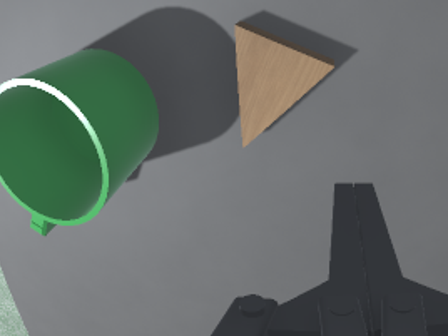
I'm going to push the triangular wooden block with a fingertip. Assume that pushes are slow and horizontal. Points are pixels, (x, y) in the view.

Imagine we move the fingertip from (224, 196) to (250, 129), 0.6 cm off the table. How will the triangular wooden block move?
It slides along with almost no turn.
